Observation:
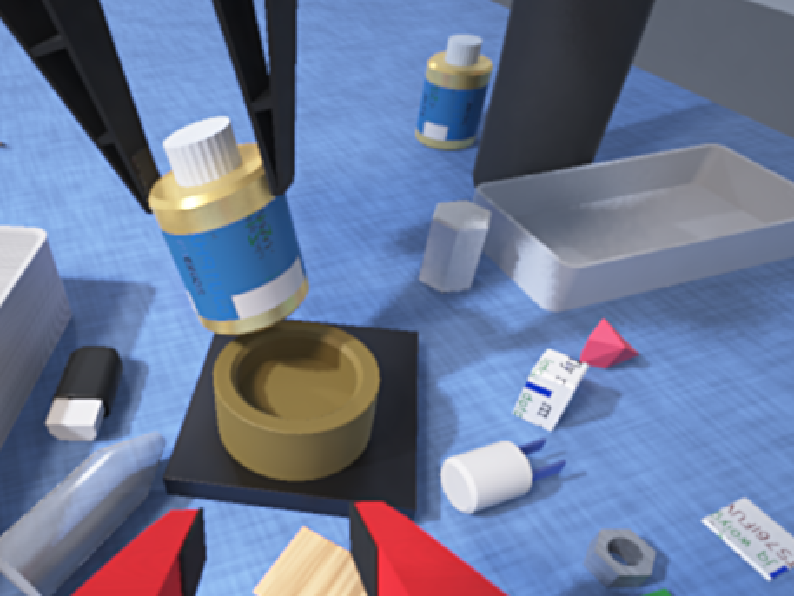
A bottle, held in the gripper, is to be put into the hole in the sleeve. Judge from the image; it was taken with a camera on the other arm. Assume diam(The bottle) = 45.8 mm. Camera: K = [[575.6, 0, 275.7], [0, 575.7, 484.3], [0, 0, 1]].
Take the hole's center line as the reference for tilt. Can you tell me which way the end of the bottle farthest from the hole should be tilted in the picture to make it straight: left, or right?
Right

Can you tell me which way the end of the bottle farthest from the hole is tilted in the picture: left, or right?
Left

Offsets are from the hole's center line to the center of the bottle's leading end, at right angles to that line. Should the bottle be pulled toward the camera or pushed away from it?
pulled

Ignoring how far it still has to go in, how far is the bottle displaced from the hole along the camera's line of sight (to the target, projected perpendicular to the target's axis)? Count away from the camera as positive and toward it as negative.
+26 mm

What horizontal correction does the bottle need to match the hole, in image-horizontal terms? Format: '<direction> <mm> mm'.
right 17 mm

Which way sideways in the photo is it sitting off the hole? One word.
left

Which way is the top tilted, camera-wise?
Away from the camera.
